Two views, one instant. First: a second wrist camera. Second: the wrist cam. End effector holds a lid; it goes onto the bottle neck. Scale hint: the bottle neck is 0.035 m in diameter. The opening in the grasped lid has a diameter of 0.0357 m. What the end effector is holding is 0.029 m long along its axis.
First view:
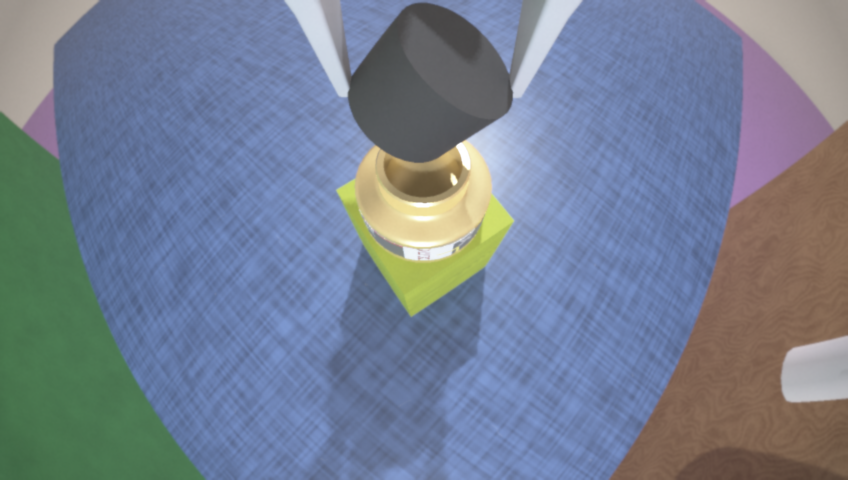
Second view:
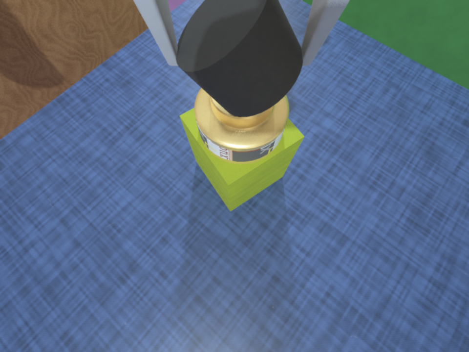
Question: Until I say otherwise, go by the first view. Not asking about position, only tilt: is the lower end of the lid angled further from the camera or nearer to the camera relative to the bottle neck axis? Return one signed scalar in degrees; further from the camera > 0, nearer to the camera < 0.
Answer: 6.2
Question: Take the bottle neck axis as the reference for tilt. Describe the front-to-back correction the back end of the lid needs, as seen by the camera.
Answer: Leaning away from the camera
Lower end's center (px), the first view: [404, 107]
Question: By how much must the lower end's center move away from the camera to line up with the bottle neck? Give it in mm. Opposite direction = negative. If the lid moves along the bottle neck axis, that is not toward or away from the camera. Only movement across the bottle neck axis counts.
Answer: -9.3
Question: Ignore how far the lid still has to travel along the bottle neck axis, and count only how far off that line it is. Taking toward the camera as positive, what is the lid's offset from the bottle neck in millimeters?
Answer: -9.3 mm
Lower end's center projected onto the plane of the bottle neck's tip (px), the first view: [406, 142]
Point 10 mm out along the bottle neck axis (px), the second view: [243, 76]
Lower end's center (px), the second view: [258, 76]
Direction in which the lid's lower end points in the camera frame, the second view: [0.57, 0.34, 0.75]
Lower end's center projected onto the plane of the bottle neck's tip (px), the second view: [254, 104]
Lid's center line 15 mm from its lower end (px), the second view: [239, 51]
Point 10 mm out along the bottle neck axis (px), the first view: [423, 146]
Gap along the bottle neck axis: 19.3 mm
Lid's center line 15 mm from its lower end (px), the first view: [430, 82]
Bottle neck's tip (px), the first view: [423, 162]
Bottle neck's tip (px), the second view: [242, 90]
